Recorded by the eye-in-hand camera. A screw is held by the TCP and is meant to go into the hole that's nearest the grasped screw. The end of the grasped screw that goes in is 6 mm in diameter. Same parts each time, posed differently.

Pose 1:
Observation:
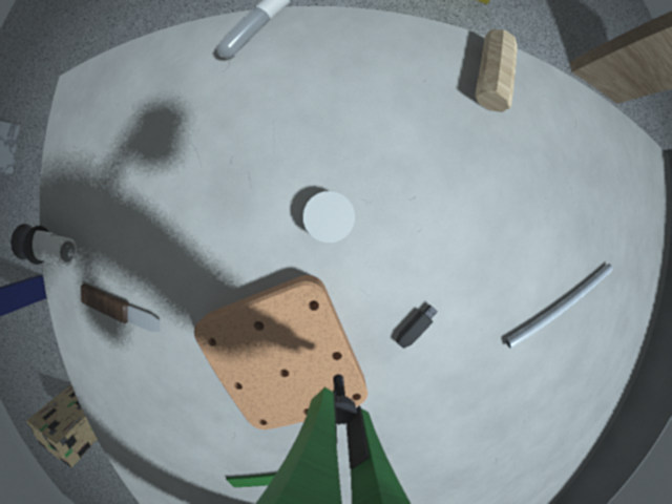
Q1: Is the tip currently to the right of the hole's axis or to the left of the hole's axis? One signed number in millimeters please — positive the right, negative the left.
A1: 0.0
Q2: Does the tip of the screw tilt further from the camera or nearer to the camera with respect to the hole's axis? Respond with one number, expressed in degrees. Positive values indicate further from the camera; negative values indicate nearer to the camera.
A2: 0
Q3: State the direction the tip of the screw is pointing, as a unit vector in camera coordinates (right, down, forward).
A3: [0.00, -0.16, 0.99]
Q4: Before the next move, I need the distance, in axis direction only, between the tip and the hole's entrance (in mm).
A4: 24.4

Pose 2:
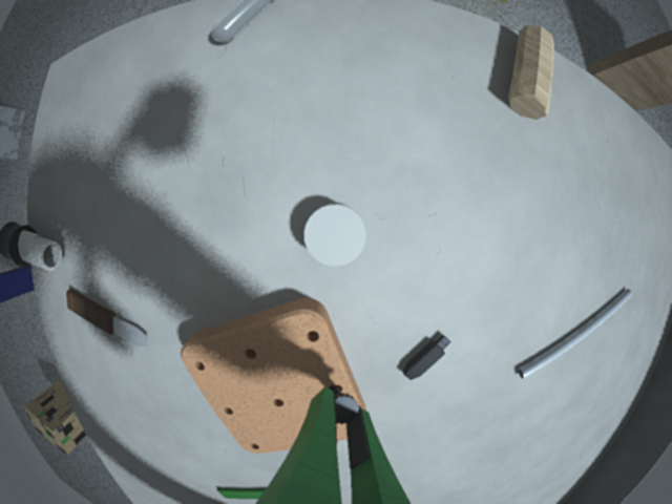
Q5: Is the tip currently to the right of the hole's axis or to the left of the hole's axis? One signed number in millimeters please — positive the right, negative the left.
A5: -2.1
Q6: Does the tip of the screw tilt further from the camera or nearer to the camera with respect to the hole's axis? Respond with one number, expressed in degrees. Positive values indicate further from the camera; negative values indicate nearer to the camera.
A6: +19
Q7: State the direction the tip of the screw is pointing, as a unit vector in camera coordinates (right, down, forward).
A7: [-0.14, 0.14, 0.98]
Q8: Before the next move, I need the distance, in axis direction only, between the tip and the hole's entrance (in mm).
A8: 2.9

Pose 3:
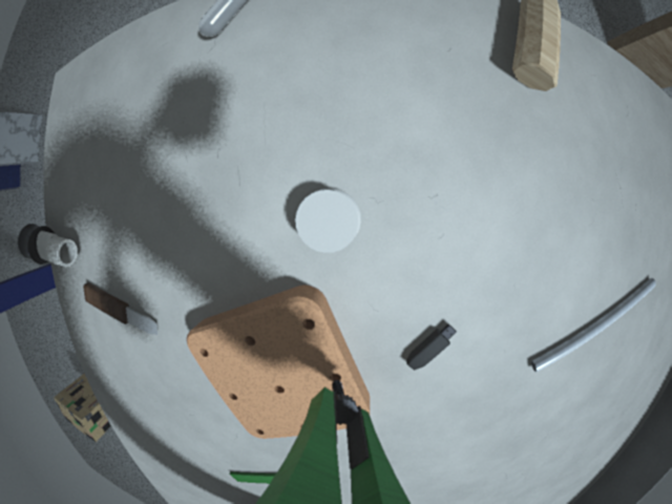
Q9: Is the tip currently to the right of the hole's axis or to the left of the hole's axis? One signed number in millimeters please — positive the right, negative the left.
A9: +1.2
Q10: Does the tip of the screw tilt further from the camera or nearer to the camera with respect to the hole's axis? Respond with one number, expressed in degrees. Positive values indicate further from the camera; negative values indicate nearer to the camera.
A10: +16
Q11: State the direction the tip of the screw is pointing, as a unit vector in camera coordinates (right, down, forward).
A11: [-0.05, 0.01, 1.00]
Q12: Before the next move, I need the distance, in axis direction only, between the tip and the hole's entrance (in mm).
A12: 4.0

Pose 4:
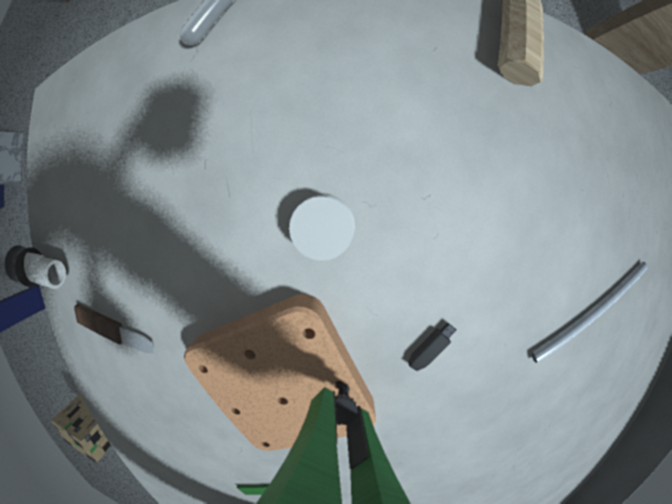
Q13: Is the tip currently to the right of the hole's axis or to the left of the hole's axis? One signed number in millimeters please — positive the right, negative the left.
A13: +2.7
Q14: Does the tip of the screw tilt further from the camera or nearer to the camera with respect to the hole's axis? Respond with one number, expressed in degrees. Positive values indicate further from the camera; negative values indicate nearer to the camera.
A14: +18
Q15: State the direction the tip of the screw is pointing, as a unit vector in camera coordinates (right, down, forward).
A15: [0.10, 0.08, 0.99]
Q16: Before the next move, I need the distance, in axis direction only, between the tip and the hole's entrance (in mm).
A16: 1.0

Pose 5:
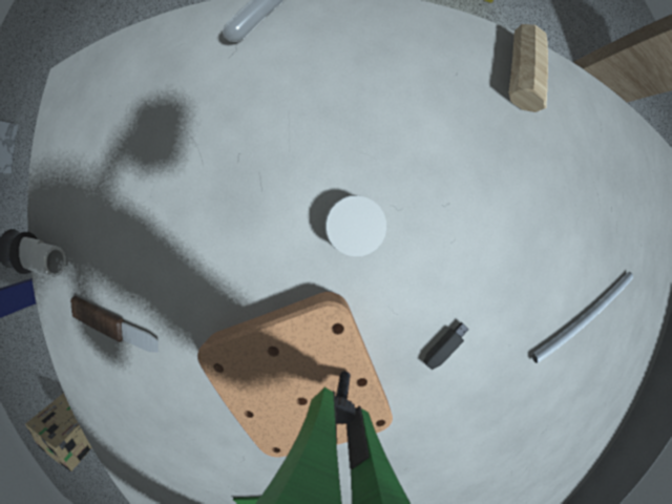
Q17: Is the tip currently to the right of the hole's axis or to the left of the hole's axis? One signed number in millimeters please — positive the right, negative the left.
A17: -8.3
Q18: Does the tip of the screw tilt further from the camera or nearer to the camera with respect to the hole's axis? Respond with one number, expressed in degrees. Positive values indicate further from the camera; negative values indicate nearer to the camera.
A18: -5
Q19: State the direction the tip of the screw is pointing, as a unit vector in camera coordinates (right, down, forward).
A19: [0.15, -0.27, 0.95]
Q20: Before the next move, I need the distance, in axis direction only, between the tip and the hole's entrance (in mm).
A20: 1.6

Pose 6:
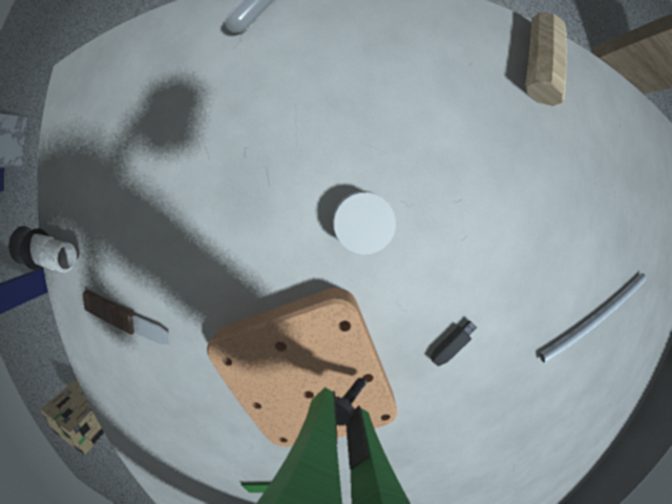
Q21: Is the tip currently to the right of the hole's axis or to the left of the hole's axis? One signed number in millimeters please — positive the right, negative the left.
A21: -3.6
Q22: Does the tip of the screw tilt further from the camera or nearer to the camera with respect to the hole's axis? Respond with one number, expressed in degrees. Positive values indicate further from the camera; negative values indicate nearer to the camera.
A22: +7
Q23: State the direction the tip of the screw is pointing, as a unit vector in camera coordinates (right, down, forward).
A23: [0.48, -0.15, 0.86]
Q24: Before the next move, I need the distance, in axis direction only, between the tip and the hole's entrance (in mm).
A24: 6.3
